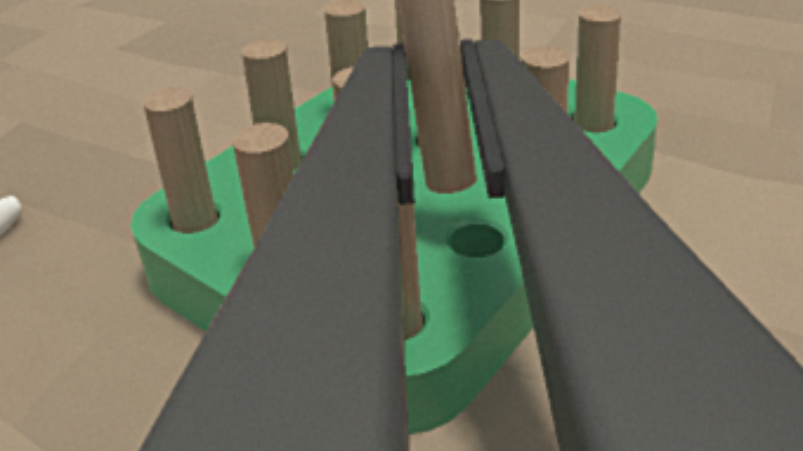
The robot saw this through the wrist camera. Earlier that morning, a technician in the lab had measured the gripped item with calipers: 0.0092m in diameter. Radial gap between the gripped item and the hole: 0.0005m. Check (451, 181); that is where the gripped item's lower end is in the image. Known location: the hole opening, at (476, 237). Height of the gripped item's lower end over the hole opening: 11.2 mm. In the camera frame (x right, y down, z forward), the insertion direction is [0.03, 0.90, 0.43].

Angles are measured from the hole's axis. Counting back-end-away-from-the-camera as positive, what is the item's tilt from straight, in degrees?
8 degrees

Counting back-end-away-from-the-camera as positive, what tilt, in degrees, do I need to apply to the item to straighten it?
-8 degrees

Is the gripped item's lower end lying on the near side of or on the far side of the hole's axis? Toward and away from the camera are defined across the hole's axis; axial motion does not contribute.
Far side

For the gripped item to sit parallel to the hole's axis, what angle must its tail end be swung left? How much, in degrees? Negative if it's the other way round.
-5

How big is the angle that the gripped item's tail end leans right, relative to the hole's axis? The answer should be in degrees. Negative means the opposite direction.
-5

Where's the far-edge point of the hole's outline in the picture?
(476, 220)

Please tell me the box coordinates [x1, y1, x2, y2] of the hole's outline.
[448, 220, 504, 254]

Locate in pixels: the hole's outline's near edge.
(477, 255)

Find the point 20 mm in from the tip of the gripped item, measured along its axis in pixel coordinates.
(436, 75)

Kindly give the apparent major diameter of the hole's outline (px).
56

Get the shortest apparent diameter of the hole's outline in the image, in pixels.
34

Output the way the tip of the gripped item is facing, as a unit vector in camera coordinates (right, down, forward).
[0.12, 0.95, 0.30]

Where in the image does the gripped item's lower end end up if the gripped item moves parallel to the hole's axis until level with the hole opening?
(453, 231)
